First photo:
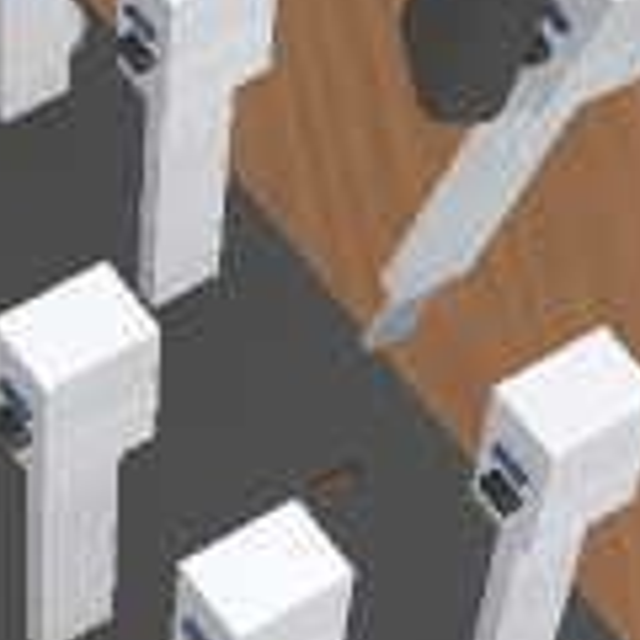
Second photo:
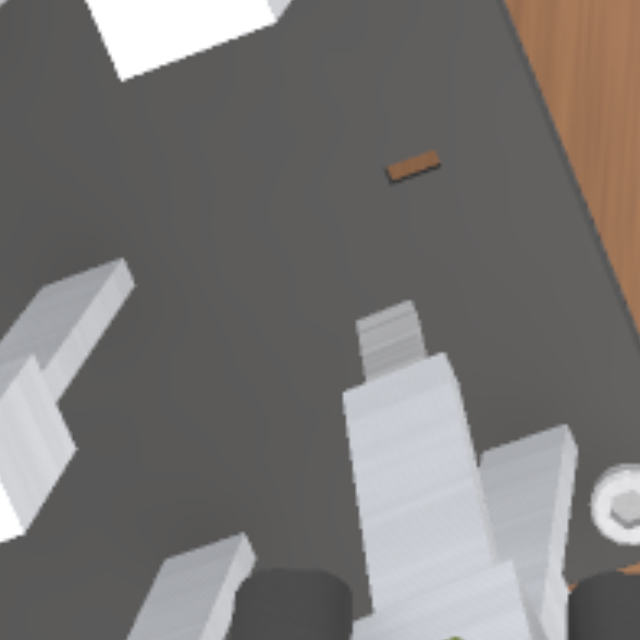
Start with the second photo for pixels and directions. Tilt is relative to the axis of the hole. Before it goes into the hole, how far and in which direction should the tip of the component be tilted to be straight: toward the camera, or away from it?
3° away from the camera

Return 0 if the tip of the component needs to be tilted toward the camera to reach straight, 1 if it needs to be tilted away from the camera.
1

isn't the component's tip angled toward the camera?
yes

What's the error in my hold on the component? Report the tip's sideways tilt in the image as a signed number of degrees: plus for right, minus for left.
-13°

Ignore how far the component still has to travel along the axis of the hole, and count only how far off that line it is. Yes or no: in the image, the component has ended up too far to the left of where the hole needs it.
No

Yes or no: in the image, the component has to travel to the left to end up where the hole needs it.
Yes

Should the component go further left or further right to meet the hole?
left

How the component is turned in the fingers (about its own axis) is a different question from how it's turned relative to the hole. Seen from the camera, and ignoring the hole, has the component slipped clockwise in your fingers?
No

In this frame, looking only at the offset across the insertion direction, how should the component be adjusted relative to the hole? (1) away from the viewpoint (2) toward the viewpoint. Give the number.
2

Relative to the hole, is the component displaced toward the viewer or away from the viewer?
Away from the viewer

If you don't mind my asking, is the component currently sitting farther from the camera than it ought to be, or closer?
farther
